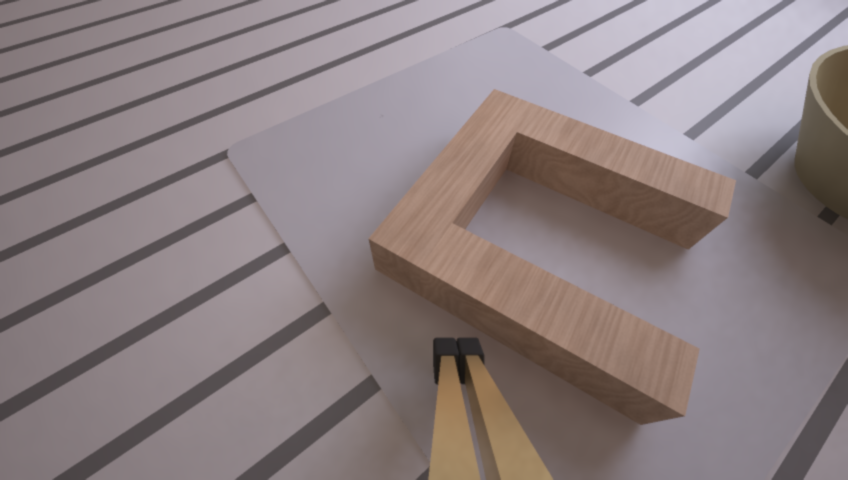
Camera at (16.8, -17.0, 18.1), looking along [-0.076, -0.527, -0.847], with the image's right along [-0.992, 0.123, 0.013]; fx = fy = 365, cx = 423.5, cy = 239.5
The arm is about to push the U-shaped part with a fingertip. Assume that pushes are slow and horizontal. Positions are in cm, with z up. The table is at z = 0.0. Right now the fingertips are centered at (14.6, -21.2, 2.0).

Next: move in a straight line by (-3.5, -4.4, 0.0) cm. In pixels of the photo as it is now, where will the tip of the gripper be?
(509, 256)

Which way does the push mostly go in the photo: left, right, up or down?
up

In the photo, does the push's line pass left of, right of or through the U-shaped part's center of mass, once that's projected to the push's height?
Through it

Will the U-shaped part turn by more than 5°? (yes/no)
no

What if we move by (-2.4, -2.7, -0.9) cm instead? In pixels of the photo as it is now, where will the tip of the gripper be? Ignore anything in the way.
(492, 296)

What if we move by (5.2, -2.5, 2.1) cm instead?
(326, 292)

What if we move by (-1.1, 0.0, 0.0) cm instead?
(480, 348)

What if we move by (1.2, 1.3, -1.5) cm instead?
(431, 392)
